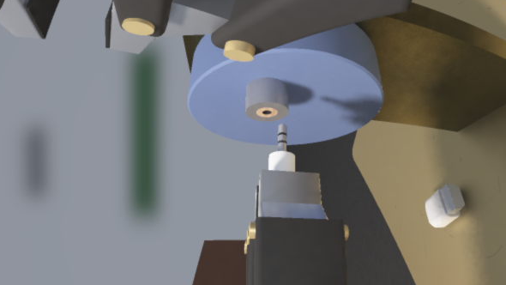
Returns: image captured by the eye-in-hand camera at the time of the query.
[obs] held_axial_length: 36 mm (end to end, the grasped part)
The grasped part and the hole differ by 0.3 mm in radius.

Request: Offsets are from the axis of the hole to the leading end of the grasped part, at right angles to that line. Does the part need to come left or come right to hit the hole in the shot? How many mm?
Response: Left, 6 mm

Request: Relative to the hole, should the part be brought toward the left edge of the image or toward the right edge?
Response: It should be brought toward the left edge.

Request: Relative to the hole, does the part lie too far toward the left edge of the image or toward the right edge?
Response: It lies too far toward the right edge.

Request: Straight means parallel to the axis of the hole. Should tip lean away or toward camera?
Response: toward

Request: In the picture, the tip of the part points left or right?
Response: right

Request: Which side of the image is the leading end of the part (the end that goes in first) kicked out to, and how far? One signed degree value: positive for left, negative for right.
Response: -2°
